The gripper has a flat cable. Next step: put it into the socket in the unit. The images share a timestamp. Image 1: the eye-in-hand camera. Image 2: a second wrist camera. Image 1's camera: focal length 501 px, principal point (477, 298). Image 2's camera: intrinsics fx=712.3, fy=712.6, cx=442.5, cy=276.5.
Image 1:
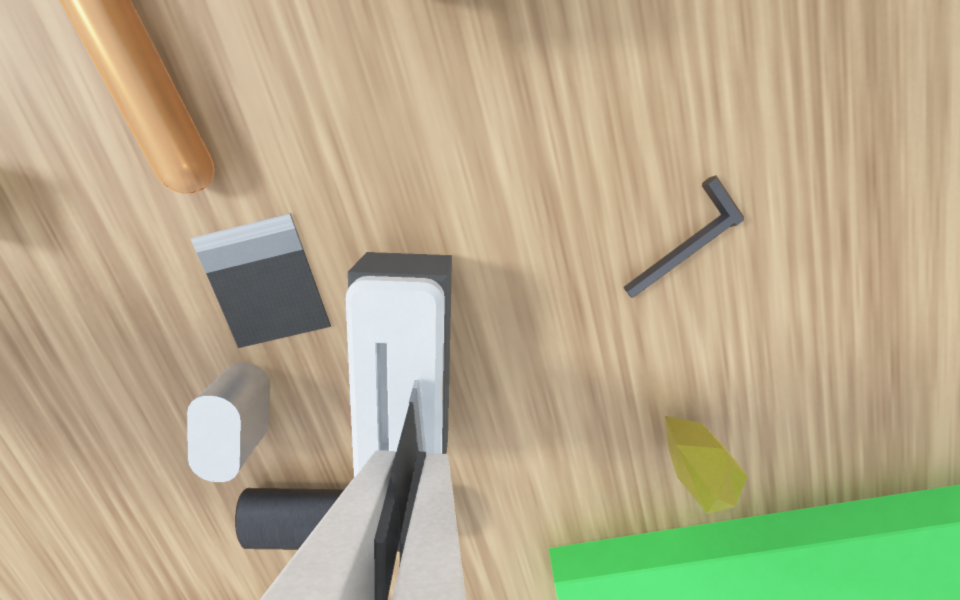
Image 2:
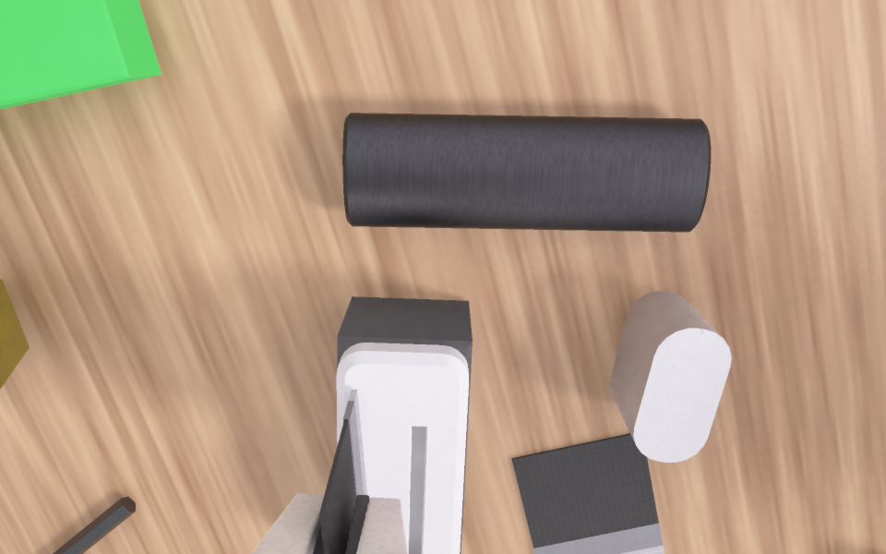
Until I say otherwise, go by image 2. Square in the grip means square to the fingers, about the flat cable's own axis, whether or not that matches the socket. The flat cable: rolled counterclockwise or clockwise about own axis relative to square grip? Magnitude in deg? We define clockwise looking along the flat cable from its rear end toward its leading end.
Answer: counterclockwise, 6°
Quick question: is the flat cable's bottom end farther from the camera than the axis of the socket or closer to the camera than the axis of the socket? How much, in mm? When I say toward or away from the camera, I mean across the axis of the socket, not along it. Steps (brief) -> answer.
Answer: Image 2: leading end at (361, 464), socket at (416, 502)
Image 1: leading end at (422, 431), socket at (382, 400)
Let g be the gap along the axis, d the offset away from image 2's camera, and s the offset to the right in image 2
s ≈ -10.3 mm
In image 2 it looks -5.6 mm out along the axis: 0.58 g + 0.81 d + 0.05 s = -5.6
In image 1 it looks 4.1 mm out along the axis: 0.52 g - 0.83 d + 0.2 s = 4.1
Solving: g = 0.9 mm, d = -6.9 mm
Answer: closer, 6.9 mm
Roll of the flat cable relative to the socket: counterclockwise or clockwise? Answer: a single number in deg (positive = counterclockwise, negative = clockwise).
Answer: 5
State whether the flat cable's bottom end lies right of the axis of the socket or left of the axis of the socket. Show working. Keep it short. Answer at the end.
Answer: Leading end at (361, 464), socket at (416, 502)
Gap along the axis ≈ 0.8 mm
Pushed straight in, it lands at (362, 461)
Its miss has a component of 59.0 px left
Scale that way ≈ 5.75 px/mm
Offset = 59.0 / 5.75 = 10.3 mm
Answer: left
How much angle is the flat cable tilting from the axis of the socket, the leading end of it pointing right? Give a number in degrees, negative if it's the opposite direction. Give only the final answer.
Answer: 0
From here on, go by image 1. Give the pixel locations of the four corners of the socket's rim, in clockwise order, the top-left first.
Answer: (376, 343), (386, 343), (388, 453), (379, 452)
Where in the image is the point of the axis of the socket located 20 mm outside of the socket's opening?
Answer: (364, 450)
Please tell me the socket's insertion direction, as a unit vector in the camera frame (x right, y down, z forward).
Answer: [0.01, -0.31, 0.95]
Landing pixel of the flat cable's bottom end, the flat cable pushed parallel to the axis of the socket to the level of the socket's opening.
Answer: (422, 429)
